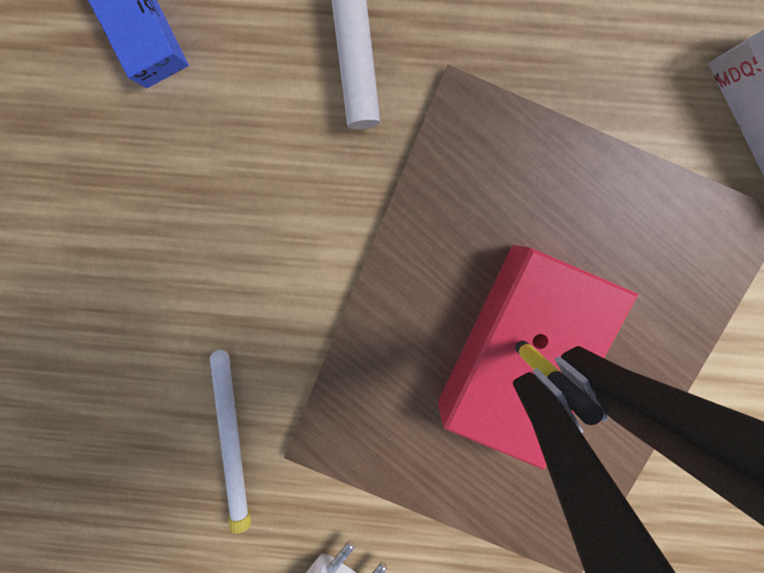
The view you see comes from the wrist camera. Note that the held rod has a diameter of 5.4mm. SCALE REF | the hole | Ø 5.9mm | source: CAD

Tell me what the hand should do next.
Move the held rod 7.5 mm right and 1.6 mm up in the image. Then slide it straight in.
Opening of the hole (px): (540,341)
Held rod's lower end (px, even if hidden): (521,347)
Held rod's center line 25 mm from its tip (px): (547,371)
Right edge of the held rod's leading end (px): (528,347)
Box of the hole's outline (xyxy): [532, 333, 548, 349]
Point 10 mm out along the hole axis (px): (550,349)
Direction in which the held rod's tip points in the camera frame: [0.04, -0.15, 0.99]
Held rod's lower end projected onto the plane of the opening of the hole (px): (520,345)
